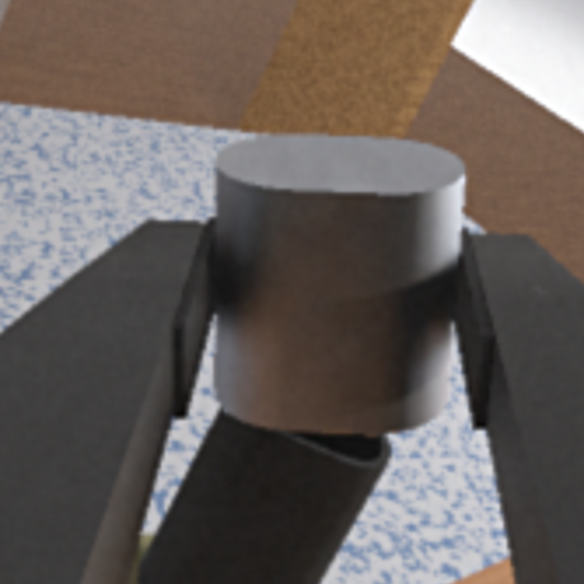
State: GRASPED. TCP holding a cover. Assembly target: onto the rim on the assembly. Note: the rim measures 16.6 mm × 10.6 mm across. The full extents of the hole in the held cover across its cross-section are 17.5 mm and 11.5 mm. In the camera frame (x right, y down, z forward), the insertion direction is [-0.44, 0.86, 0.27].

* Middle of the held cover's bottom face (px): (331, 390)
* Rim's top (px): (313, 416)
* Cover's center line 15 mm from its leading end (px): (337, 238)
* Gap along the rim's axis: 4 mm
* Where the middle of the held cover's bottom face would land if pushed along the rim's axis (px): (311, 428)
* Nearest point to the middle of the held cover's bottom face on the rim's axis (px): (332, 379)
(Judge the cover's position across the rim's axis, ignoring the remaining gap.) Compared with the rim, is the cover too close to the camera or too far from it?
Too close
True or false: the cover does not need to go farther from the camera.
False
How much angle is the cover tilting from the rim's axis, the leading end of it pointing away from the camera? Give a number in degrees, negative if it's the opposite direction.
6
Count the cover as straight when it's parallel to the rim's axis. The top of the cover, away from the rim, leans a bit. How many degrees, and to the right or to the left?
23° to the left
